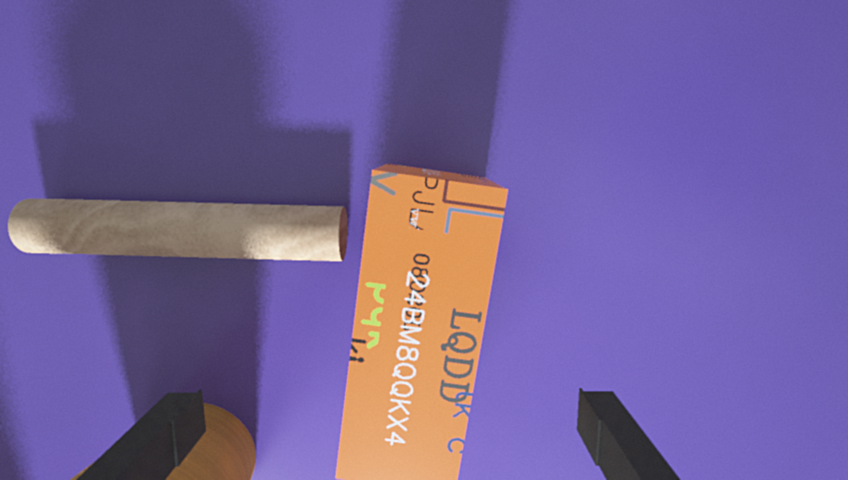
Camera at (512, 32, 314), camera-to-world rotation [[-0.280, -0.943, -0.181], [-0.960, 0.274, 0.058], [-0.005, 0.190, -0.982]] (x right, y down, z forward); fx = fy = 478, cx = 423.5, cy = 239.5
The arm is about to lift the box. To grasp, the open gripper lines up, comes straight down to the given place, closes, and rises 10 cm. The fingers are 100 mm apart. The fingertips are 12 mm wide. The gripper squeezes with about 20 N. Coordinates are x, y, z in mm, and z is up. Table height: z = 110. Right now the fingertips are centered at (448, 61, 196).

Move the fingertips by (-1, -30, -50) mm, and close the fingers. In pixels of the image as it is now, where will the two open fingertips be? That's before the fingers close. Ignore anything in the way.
(344, 319) and (616, 318)

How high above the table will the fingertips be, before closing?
37 mm

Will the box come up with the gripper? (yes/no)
yes
